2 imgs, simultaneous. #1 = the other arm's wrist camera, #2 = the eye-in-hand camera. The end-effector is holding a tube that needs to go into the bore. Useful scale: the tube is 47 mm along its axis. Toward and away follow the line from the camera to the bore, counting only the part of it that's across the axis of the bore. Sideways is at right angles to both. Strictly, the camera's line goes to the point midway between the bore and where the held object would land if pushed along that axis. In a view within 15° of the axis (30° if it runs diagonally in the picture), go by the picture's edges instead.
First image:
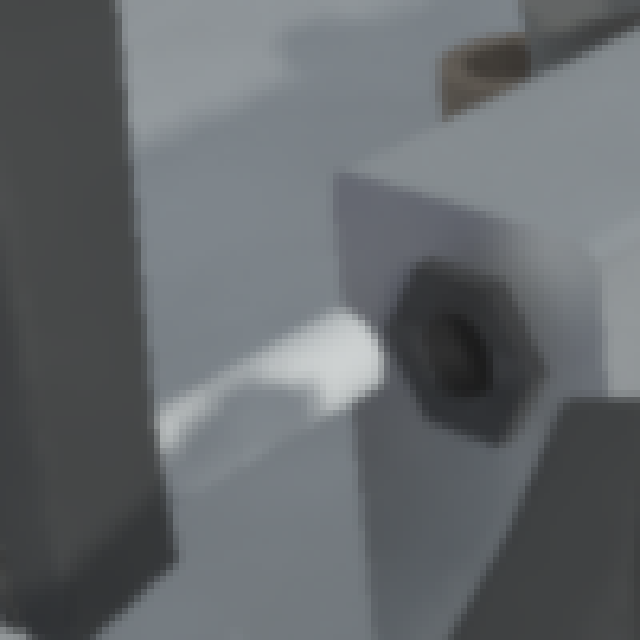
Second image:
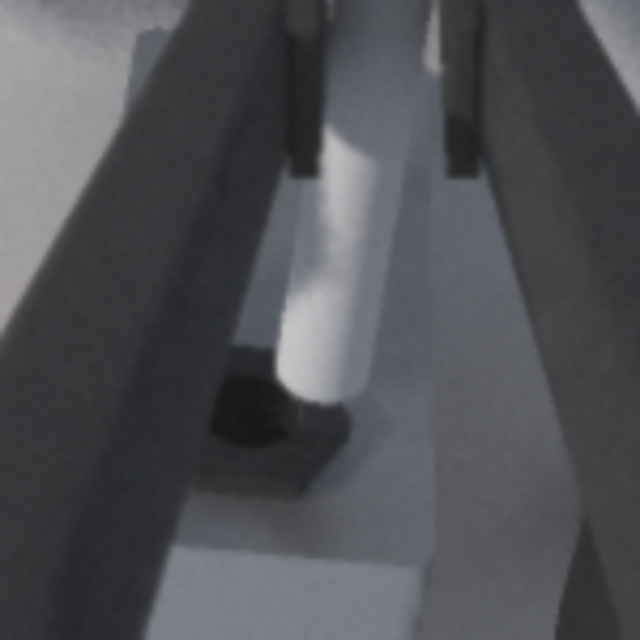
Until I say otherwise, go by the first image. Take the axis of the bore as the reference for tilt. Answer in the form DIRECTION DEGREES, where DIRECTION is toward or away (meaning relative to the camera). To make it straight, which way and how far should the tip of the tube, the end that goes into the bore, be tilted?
away 2

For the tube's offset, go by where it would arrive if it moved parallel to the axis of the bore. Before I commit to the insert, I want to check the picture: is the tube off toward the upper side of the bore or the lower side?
It's off toward the upper side in the picture.

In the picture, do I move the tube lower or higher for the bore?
Move it lower in the picture.

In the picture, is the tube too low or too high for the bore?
It's too high in the picture.

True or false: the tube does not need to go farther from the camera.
True
